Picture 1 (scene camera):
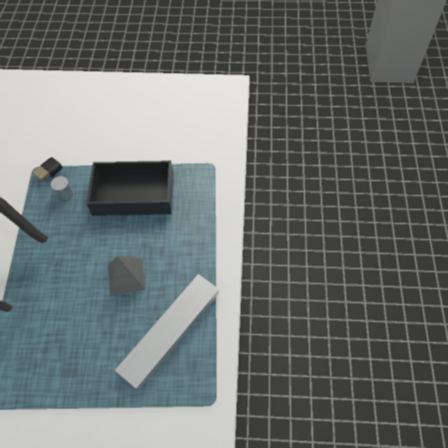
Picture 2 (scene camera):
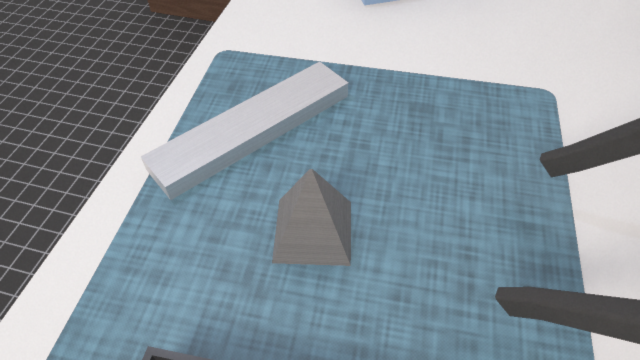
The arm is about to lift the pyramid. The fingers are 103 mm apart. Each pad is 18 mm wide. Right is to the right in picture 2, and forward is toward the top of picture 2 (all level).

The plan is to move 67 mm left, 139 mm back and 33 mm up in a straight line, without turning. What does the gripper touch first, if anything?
Nothing
